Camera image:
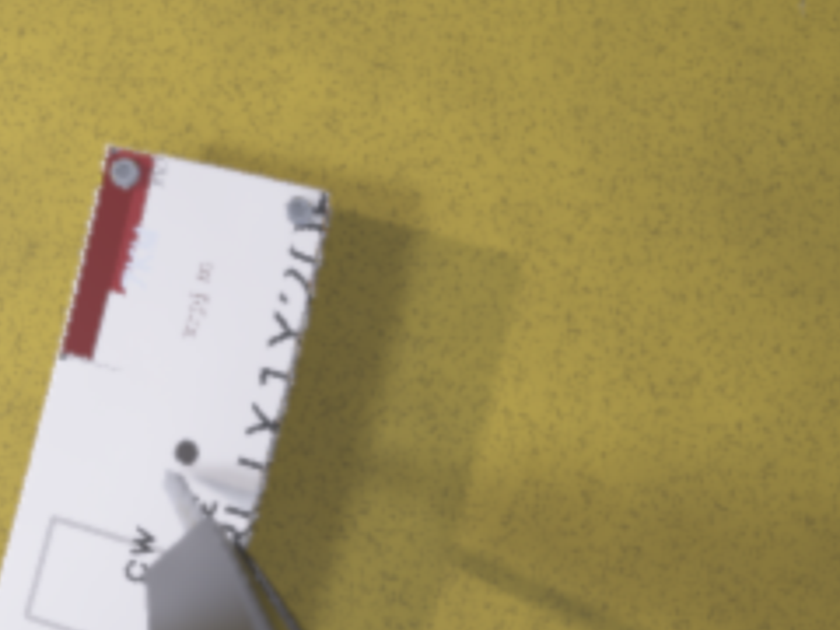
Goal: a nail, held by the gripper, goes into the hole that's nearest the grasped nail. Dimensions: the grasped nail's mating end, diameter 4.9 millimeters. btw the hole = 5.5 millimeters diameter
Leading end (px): (166, 469)
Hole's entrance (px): (186, 452)
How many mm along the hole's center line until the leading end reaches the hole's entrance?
Unclear when looking along the axis: roughly 0 to 6 mm. A look from the side would settle it.
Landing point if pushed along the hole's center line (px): (168, 469)
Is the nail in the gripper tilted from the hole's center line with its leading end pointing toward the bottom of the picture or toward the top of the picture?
Up
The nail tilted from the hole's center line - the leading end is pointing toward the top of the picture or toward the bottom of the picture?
Up
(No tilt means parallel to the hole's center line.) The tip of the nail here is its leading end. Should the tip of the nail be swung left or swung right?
It should be swung right.
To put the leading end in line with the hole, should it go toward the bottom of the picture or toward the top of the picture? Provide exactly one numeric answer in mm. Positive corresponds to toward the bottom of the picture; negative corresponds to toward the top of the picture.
-3.5
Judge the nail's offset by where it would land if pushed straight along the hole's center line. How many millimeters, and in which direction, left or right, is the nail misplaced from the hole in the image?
3.7 mm, left
